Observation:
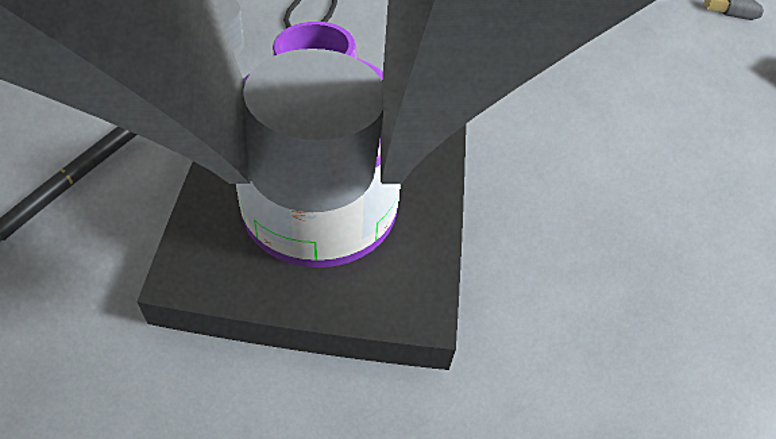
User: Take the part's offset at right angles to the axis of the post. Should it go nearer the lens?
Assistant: No

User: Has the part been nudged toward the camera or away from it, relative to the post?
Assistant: Toward it

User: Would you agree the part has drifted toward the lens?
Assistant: Yes

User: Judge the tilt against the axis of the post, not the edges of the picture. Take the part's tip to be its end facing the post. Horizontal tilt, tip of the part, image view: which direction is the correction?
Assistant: Right

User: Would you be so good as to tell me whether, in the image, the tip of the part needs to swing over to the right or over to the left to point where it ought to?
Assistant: It needs to swing 4° over to the right.

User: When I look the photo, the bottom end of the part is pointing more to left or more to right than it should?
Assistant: left

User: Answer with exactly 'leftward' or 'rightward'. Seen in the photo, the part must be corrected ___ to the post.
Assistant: rightward

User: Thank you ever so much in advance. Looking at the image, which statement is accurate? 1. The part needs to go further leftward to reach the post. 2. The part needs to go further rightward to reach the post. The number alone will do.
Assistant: 2
